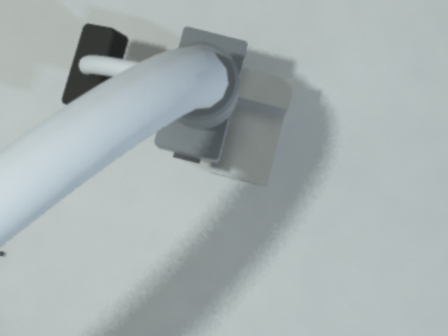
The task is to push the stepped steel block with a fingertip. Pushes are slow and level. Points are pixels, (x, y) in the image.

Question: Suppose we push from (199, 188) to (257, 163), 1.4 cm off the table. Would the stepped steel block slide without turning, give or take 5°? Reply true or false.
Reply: false
